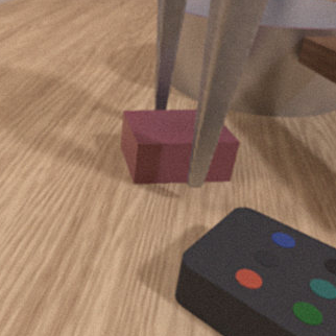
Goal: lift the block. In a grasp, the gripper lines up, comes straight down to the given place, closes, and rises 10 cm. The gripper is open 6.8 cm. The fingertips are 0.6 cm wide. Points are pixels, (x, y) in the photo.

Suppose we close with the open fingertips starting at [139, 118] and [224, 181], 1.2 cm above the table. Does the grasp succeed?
Yes.
